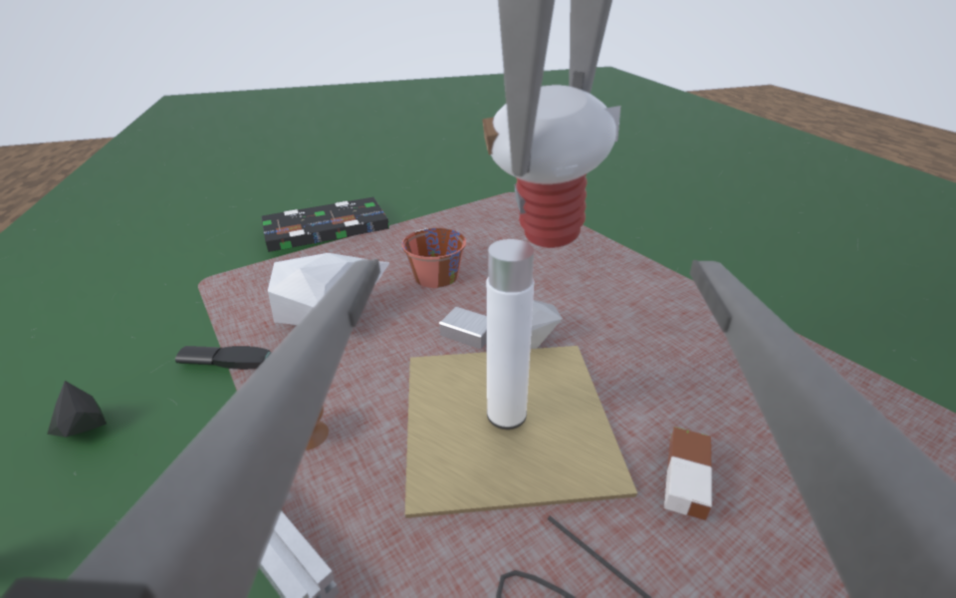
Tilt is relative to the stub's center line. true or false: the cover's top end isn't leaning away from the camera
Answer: true

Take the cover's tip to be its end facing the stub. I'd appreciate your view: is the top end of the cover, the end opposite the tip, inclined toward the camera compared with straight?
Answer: Yes

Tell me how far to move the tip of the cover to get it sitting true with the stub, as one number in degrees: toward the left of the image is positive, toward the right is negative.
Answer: 5.0°

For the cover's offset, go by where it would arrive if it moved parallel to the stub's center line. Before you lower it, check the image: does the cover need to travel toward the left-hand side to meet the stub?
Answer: Yes

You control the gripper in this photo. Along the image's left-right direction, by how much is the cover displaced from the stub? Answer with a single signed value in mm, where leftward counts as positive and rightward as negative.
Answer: -21 mm

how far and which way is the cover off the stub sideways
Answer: 21 mm right

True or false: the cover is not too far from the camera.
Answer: False
